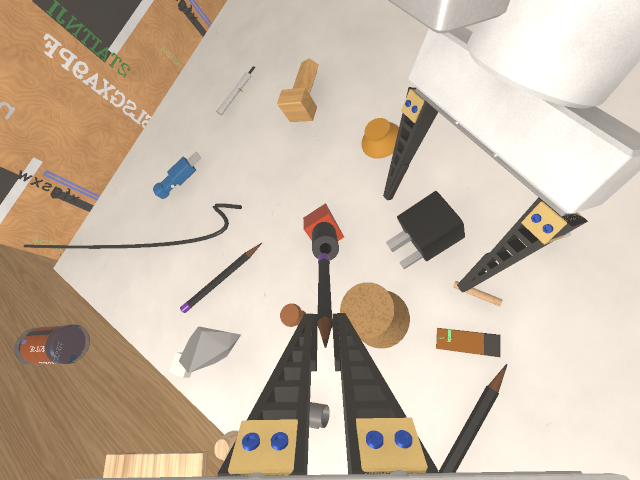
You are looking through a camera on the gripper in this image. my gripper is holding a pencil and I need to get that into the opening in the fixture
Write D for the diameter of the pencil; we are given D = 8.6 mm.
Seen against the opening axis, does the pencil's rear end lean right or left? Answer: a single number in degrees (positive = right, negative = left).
-1.1

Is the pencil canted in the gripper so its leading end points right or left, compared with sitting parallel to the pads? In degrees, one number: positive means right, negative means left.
0.0

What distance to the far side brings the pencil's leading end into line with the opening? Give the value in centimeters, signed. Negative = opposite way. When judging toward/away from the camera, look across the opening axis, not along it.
0.15

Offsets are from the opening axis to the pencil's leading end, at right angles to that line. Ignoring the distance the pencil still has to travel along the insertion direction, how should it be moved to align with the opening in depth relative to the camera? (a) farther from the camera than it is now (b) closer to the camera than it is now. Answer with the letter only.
a

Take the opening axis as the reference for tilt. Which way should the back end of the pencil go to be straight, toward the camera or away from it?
Away from the camera, by 2.1°.

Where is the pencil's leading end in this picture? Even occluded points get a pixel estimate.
(323, 257)

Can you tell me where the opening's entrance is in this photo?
(325, 248)

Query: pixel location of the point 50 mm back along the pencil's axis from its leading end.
(324, 286)

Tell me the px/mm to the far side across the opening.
1.1

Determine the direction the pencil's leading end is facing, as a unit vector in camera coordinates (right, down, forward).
[0.00, -0.31, 0.95]

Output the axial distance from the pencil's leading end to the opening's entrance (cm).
2.32 cm

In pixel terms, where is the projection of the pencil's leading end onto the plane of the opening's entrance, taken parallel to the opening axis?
(323, 247)

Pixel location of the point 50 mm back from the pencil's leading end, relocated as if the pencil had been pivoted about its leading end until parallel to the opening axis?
(326, 288)

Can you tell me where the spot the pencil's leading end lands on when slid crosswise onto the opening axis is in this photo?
(326, 259)
